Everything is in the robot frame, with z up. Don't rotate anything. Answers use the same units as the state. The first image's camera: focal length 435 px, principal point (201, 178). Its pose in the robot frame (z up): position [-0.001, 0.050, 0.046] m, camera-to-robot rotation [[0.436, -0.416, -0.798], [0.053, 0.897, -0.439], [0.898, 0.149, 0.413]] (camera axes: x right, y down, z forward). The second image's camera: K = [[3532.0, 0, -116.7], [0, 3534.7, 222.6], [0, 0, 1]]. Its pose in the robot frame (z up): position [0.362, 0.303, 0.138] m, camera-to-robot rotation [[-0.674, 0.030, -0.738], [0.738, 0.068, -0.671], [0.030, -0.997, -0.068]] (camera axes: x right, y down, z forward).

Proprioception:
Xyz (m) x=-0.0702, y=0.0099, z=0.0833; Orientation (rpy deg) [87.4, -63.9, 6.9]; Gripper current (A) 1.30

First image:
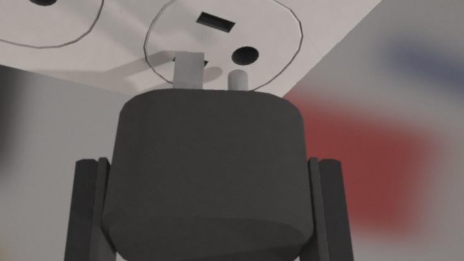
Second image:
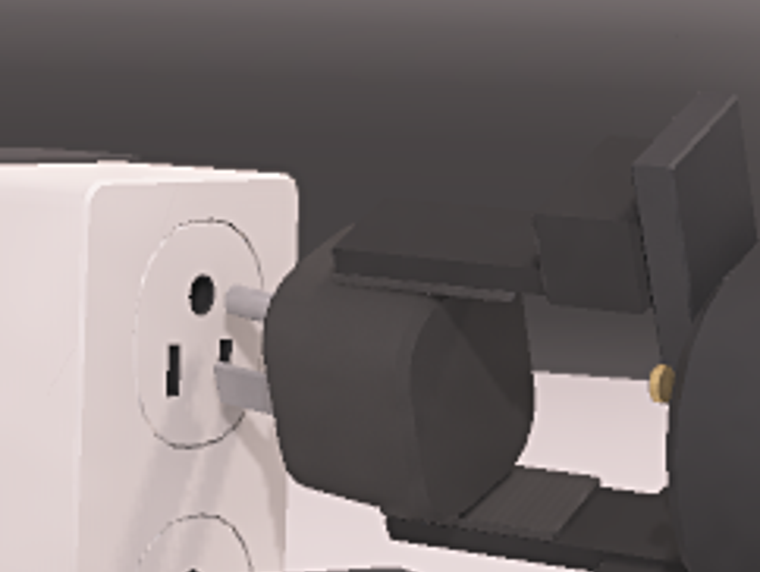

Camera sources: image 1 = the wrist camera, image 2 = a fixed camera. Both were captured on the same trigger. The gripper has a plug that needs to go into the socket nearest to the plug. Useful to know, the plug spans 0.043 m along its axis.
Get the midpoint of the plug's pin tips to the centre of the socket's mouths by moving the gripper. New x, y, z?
x=-0.0644, y=0.0073, z=0.0831
